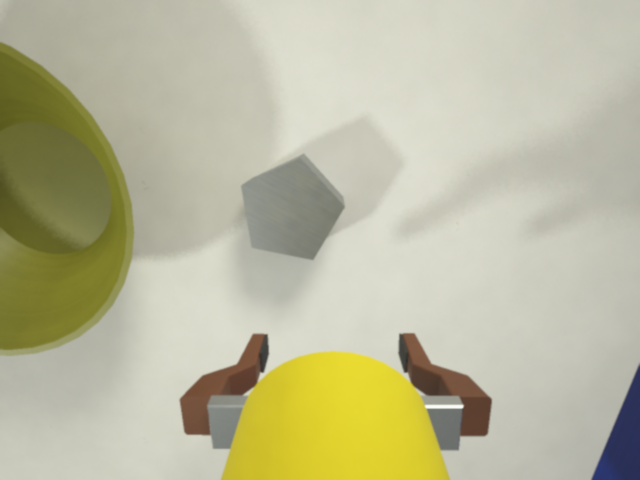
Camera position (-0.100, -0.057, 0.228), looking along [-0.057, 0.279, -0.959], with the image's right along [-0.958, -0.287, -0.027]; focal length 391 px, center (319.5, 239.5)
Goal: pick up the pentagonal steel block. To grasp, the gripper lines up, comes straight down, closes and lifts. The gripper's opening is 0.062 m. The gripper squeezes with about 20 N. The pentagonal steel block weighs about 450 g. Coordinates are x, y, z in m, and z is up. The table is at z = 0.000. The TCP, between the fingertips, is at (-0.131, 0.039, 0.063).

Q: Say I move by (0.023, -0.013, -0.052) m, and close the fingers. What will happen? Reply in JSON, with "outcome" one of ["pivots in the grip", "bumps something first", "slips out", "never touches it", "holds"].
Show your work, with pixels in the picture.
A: Open fingertips: (250, 267) and (354, 266)
Their height above the table: 0.011 m
Way in: clear.
Between the pads: nothing. They close 0.005 m to the side of it.
Answer: {"outcome": "never touches it"}

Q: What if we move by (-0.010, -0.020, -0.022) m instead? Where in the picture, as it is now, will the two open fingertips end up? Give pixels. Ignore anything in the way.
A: (303, 293) and (422, 292)

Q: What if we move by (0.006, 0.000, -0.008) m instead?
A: (260, 332) and (385, 331)

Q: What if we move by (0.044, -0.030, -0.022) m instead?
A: (206, 246) and (328, 245)
